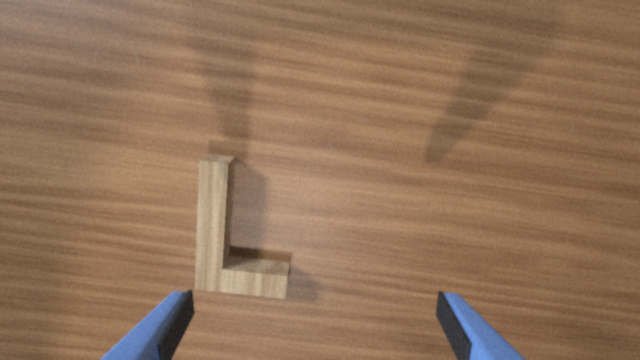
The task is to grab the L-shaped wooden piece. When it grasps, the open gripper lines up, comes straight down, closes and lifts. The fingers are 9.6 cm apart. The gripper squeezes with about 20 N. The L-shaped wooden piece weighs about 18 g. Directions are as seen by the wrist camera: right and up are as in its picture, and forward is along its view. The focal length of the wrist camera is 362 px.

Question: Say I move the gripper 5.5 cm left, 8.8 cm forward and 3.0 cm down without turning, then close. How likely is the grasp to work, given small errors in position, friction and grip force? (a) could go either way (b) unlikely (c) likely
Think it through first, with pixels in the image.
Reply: Open fingertips: (155, 301) and (305, 302)
Their height above the table: 0.7 cm
Way in: clear.
Between the pads: nothing. They close 0.4 cm to the side of it.
Answer: b

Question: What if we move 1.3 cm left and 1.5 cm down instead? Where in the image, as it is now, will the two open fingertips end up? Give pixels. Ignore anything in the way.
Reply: (161, 339) and (404, 340)

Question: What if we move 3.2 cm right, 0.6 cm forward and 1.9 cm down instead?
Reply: (277, 341) and (509, 343)

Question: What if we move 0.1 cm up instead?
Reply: (194, 299) and (436, 300)

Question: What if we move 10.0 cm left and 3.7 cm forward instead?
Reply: (17, 276) and (211, 277)

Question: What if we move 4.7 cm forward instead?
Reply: (225, 271) and (407, 272)

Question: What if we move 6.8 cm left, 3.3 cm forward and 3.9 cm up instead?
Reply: (77, 199) and (275, 200)

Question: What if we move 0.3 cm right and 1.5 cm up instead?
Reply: (202, 262) and (445, 264)
